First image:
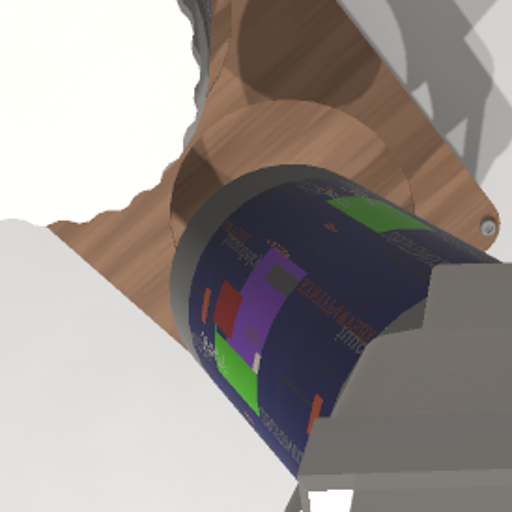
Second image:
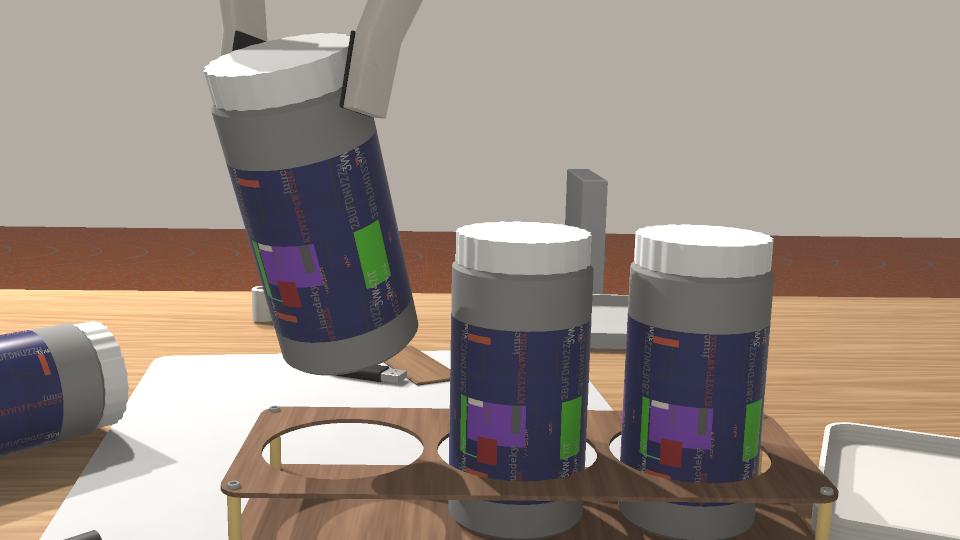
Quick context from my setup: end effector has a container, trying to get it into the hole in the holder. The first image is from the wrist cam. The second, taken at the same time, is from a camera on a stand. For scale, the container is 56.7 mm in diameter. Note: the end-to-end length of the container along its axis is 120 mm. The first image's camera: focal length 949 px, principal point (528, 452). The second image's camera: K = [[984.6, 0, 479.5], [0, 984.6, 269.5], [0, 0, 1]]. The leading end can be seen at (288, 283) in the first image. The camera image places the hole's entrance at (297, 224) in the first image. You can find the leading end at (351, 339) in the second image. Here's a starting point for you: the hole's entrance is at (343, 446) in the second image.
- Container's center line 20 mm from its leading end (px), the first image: (322, 310)
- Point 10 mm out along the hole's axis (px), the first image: (300, 235)
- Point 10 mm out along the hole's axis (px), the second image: (343, 423)
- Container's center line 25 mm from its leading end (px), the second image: (337, 286)
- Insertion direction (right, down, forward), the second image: [-0.02, 0.98, 0.20]
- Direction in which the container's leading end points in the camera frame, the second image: [0.16, 0.89, 0.44]
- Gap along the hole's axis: 45 mm
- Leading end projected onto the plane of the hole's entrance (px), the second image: (351, 442)
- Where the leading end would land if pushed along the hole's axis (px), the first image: (278, 226)
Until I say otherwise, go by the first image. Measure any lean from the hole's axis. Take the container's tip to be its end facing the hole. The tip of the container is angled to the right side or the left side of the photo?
It is angled to the left side.
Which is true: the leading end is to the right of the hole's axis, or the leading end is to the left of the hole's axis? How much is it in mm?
5 mm left
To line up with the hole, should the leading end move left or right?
Right
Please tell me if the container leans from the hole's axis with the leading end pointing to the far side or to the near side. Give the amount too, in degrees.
2° to the near side
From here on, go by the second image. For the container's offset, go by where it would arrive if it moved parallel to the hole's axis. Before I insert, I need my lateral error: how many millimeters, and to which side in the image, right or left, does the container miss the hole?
3 mm, right
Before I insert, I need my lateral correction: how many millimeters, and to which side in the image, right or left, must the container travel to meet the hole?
3 mm, left
